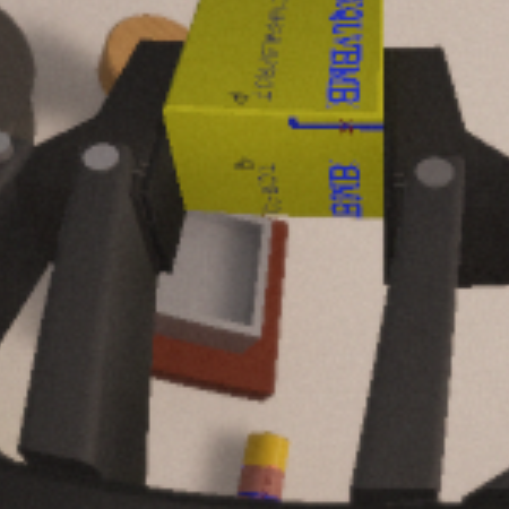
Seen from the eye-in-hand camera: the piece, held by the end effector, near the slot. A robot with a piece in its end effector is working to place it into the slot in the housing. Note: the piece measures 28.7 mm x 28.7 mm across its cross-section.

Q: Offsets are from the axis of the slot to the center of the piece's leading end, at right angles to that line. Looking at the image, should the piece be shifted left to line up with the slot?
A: No
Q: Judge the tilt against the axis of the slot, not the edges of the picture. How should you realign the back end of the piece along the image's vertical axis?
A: Tilt it down
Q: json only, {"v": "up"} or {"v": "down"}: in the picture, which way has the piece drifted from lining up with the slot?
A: {"v": "down"}
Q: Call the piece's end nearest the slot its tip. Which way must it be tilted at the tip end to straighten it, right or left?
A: left
